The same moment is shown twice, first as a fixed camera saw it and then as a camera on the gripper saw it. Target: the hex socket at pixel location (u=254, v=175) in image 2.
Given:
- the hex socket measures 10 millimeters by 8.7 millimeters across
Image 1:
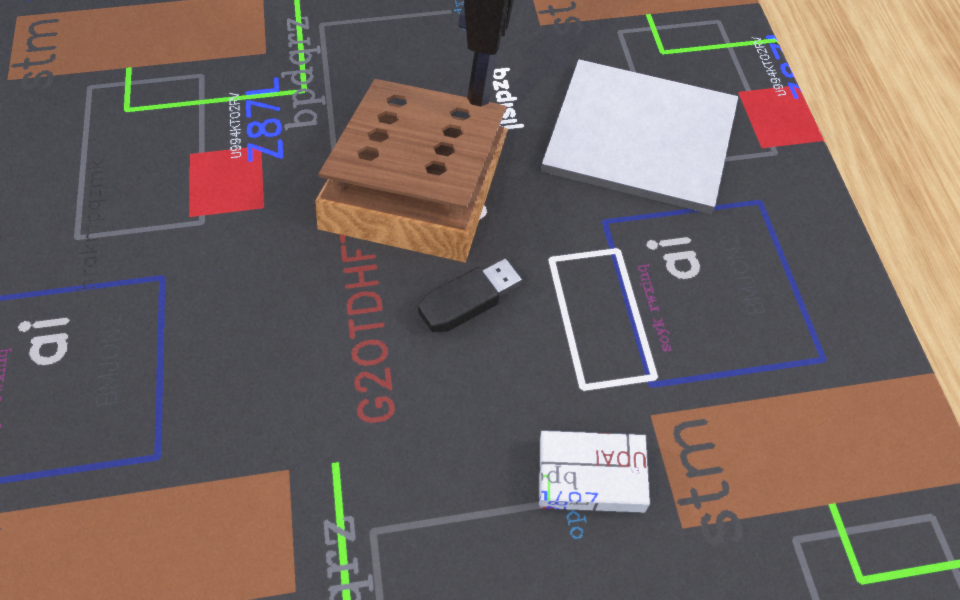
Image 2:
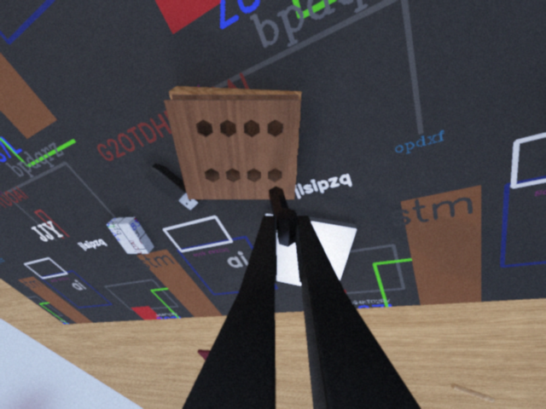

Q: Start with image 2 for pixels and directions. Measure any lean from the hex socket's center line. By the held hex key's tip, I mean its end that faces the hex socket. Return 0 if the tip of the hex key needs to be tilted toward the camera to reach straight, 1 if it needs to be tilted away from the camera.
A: 1

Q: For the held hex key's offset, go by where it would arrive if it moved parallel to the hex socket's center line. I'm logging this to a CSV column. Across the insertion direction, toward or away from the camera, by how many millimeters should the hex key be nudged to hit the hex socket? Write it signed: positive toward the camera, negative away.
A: 6.3

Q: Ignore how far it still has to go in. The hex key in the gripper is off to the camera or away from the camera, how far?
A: Away from the camera, 6.3 mm.

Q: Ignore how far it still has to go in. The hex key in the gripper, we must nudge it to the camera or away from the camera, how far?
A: To the camera, 6.3 mm.

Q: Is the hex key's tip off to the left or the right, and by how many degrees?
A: The left, 8.6°

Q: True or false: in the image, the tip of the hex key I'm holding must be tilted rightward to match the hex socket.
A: True

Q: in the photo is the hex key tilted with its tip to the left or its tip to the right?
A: left

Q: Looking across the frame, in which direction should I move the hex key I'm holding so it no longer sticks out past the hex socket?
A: To the left.

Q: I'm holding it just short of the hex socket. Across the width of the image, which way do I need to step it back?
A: To the left.

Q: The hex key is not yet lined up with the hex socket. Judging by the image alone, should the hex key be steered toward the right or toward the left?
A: Toward the left
